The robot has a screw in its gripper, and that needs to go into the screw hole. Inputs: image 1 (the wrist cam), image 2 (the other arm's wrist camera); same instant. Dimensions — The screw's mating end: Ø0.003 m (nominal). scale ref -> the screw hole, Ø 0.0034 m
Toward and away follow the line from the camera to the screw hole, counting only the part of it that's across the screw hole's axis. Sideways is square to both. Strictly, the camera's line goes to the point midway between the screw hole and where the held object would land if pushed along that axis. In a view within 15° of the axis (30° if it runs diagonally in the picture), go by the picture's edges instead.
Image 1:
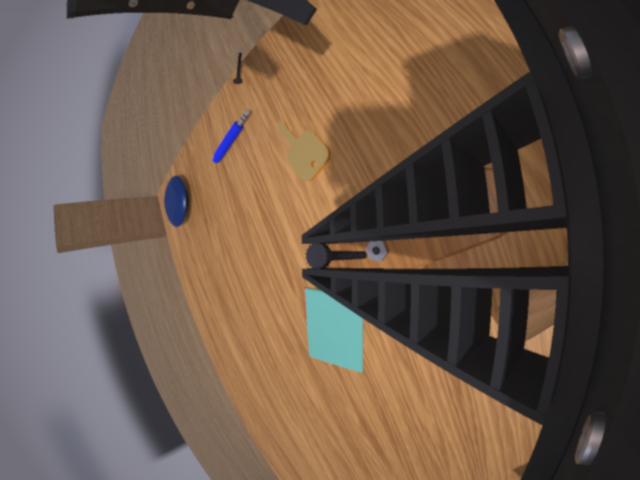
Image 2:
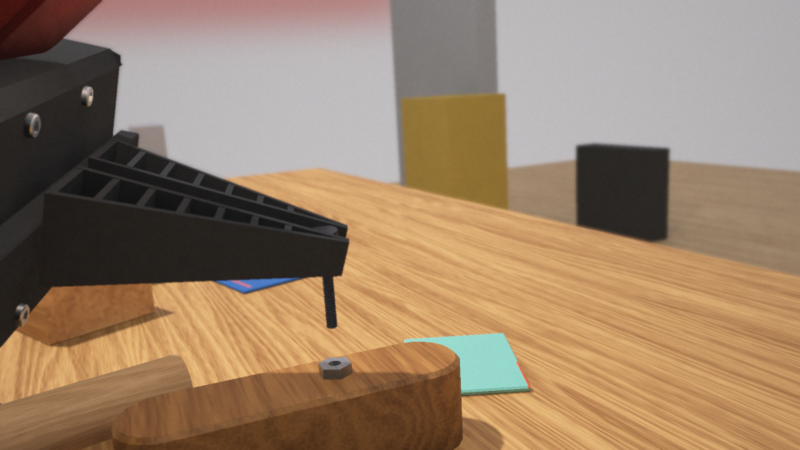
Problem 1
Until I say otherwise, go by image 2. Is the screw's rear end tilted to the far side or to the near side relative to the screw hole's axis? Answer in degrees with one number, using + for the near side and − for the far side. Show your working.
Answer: Tip at (332, 326)
20 mm back along its center line: (325, 257)
If it were straight, that would be at (326, 253)
The difference has a component of 3.1 px to the near side
At about 0.93 px/mm, that's 3.1 / 0.93 = 3.3 mm
Its rear end leans asin(3.3 / 20) = 9° that way, so its tip points to the far side
So: 9
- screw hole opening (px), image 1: (376, 250)
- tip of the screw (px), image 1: (363, 255)
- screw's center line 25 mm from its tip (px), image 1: (321, 255)
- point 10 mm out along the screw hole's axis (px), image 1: (364, 255)
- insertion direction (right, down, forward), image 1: [0.59, -0.13, 0.80]
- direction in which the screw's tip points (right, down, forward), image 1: [0.60, 0.04, 0.80]
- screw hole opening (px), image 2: (334, 363)
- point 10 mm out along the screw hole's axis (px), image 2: (332, 327)
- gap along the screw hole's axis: 10.5 mm
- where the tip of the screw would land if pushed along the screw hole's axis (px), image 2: (335, 363)
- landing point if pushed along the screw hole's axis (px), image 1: (376, 250)
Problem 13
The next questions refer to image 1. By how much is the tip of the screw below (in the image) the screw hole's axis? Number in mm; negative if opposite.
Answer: -0.2
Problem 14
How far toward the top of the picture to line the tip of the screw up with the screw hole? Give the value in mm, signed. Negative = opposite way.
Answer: -0.2
